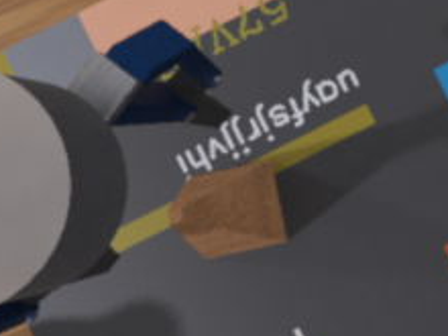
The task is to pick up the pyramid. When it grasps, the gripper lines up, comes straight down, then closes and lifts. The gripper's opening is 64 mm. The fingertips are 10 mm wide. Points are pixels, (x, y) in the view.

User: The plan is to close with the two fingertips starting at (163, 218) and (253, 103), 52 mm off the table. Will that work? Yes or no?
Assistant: No
